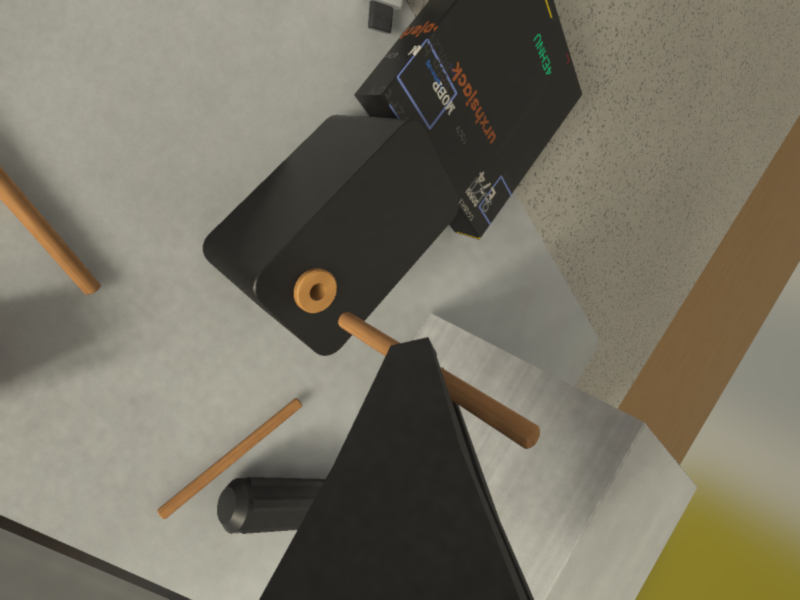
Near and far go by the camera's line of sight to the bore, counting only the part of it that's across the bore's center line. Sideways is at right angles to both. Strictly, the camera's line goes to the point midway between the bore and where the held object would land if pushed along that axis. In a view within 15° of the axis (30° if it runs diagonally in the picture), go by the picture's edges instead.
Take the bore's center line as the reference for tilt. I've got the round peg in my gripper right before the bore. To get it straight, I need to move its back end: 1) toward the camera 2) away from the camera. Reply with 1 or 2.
2

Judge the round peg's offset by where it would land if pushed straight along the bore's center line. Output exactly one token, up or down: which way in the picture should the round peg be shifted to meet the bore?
up

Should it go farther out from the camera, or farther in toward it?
Farther in toward the camera, 6 mm.
